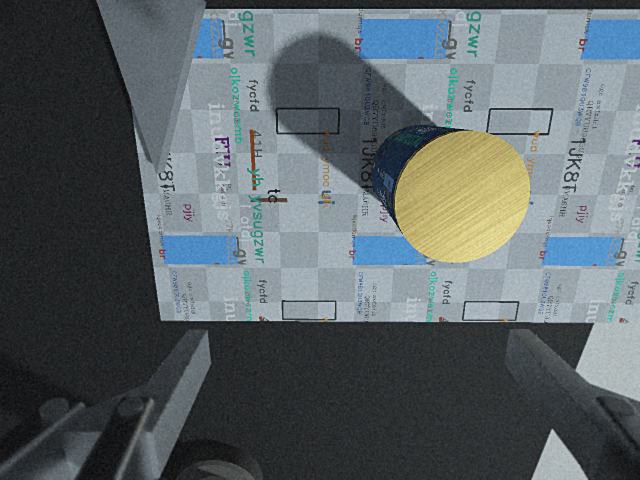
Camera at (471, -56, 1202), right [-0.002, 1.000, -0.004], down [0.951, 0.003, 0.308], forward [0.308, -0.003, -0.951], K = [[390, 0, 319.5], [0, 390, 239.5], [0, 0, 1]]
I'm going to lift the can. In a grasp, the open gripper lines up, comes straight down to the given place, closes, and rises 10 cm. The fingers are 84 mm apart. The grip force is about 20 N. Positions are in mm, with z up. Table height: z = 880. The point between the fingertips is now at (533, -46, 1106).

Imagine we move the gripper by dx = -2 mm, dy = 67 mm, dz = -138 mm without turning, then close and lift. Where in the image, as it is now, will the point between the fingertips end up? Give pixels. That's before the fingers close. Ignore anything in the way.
(447, 217)

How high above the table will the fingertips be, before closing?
88 mm

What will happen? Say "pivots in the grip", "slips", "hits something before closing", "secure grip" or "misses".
secure grip

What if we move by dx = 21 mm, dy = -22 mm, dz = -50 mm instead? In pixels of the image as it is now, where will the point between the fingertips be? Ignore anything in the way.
(292, 321)

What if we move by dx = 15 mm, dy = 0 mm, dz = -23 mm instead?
(350, 347)

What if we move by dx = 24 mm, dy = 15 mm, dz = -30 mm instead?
(388, 356)

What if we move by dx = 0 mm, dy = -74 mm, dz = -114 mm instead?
(207, 231)
